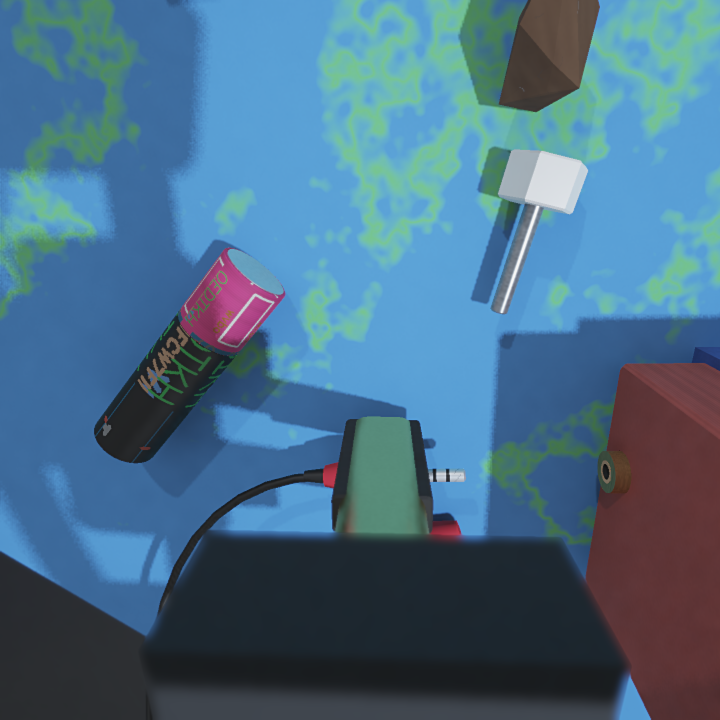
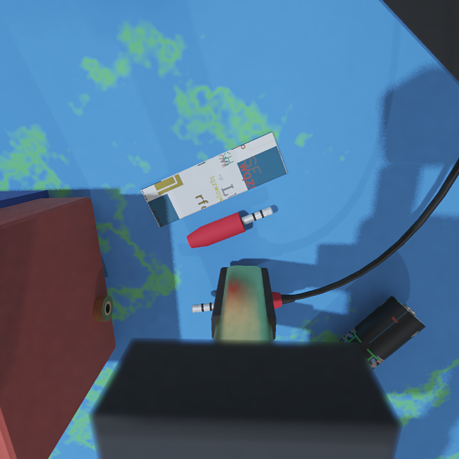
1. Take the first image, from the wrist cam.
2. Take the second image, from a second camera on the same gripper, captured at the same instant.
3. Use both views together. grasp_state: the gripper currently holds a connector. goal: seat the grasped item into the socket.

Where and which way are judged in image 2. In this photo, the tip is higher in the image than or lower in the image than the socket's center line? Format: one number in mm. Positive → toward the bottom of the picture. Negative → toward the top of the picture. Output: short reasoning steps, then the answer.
Tip at [191, 308], socket at [107, 308]
Gap along the axis ≈ 37.5 mm
Pushed straight in, it lands at [105, 310]
Its miss has a component of 2.2 px toward the bottom of the picture
Scale that way ≈ 2.35 px/mm
Offset = 2.2 / 2.35 = 0.9 mm
Answer: 0.9

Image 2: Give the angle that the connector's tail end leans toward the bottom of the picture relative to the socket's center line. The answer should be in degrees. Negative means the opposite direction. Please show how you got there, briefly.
Tip at [191, 308]
30 mm back along its center line: [260, 301]
If it were straight, that would be at [261, 307]
The difference has a component of 5.6 px toward the top of the picture
At about 2.36 px/mm, that's 5.6 / 2.36 = 2.4 mm
Its tail end leans asin(2.4 / 30) = 5° that way, so its tip points toward the bottom of the picture
Answer: -5

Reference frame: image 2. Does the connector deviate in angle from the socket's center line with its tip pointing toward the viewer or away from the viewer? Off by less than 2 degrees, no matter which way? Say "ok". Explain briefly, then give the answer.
If it were straight, the connector would be seen about 81° from end-on
It's seen about 82° from end-on
Its tail end leans 82 - 81 = 1° away from the viewer, so its tip points toward the viewer
Answer: ok

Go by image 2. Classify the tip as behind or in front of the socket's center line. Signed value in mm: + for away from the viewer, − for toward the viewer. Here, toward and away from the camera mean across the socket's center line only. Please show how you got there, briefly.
Image 2: tip at [191, 308], socket at [107, 308]
Image 1: tip at [465, 475], socket at [606, 471]
Let g be the gap along the axis, d the offset away from image 2's camera, and s the offset downward in image 2
s ≈ 0.9 mm
In image 2 it looks 33.7 mm out along the axis: 0.92 g + 0.4 d = 33.7
In image 1 it looks 1.2 mm across the axis (down is positive): -0.88 d - 0.47 s = 1.2
Solving: g = 37.4 mm, d = -1.8 mm
Answer: -1.8
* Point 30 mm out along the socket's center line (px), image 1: [492, 470]
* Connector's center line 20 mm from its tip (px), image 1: [391, 475]
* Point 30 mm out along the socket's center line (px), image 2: [175, 306]
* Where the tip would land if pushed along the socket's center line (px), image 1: [609, 476]
